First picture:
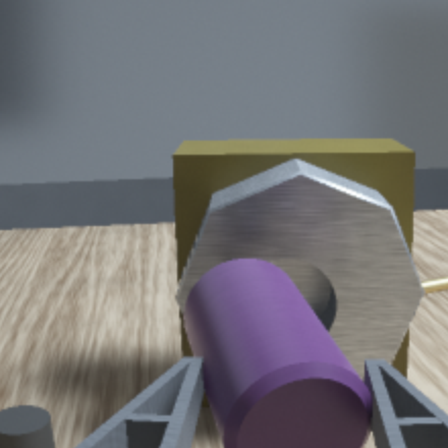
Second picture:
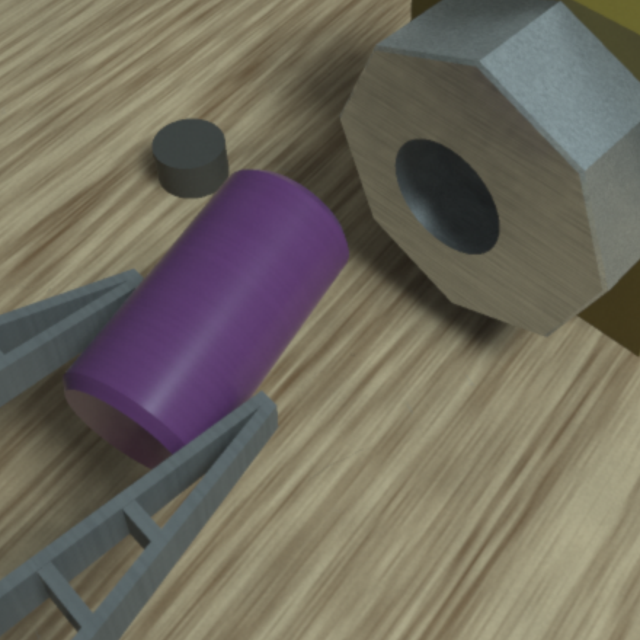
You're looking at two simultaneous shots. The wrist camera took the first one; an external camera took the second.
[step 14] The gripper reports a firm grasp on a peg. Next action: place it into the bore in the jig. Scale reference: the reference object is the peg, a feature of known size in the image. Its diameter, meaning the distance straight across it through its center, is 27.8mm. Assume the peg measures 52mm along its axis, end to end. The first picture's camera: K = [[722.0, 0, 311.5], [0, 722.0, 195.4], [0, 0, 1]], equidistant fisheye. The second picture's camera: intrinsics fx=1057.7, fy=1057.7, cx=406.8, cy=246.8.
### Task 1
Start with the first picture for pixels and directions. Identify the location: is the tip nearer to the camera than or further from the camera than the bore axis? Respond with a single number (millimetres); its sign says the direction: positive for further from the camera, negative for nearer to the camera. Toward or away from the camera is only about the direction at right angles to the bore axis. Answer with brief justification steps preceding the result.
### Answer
The first picture: tip at (240, 309), bore at (286, 307)
The second picture: tip at (292, 215), bore at (445, 198)
Let g be the gap along the axis, d the offset away from the first picture's camera, and s the offset to the right in the first picture
s ≈ -11.8 mm
In the first picture it looks -1.0 mm out along the axis: 0.34 g + 0.94 d + 0.08 s = -1.0
In the second picture it looks 24.8 mm out along the axis: 0.84 g + 0.46 d - 0.29 s = 24.8
Solving: g = 31.8 mm, d = -11.6 mm
Answer: -11.6
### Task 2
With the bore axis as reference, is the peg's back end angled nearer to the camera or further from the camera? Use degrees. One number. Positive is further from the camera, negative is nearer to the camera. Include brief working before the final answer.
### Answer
If it were straight, the peg would be seen about 20° from end-on
It's seen about 28° from end-on
Its back end leans 28 - 20 = 8° further from the camera, so its tip points nearer to the camera
Answer: 8
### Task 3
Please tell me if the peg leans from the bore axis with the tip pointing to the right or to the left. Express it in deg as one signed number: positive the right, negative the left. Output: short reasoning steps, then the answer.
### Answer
Tip at (240, 309)
50 mm back along its center line: (300, 429)
If it were straight, that would be at (238, 408)
The difference has a component of 59.7 px to the right
At about 5.76 px/mm, that's 59.7 / 5.76 = 10.4 mm
Its back end leans asin(10.4 / 50) = 12° that way, so its tip points to the left
Answer: -12
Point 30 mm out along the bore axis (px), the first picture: (293, 348)
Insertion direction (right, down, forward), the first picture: [-0.09, -0.19, 0.98]
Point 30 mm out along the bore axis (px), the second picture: (346, 279)
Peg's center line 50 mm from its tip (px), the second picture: (131, 424)
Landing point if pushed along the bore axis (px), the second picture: (403, 131)
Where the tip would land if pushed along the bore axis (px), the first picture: (241, 271)
